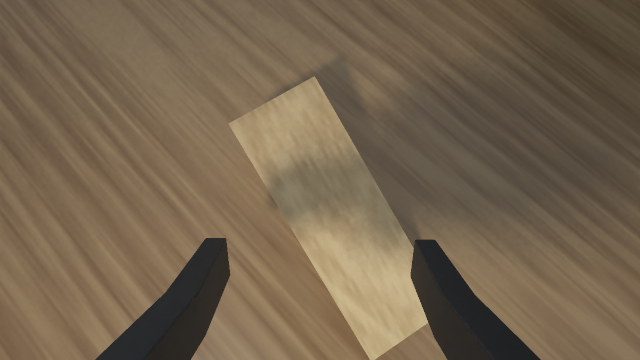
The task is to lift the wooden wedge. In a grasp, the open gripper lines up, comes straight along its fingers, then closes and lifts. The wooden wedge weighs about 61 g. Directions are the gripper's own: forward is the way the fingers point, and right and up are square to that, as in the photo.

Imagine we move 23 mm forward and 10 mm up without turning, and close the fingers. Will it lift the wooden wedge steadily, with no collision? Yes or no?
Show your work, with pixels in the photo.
Open fingertips: [240, 204] and [401, 205]
Their height above the table: 32 mm
Way in: clear.
Between the pads: nothing. They close 5 mm short of it.
Answer: No

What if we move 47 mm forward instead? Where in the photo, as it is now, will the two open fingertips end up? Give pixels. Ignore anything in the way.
[253, 202] and [388, 203]

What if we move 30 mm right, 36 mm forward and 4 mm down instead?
[313, 219] and [456, 221]

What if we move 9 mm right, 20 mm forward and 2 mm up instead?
[262, 225] and [423, 227]

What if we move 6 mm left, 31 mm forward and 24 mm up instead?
[228, 166] and [387, 167]
